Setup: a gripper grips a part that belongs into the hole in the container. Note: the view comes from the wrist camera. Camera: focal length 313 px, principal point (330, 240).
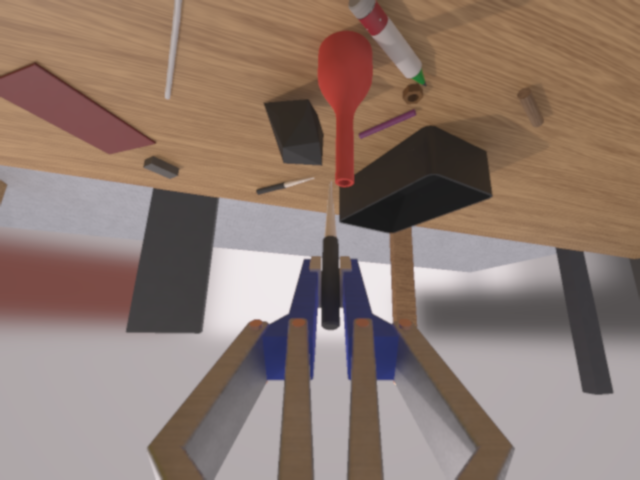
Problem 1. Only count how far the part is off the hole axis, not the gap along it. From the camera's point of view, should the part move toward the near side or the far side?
Toward the far side.

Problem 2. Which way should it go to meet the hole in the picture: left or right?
Right

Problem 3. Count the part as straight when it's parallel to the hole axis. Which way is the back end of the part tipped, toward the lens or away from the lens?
Toward the lens
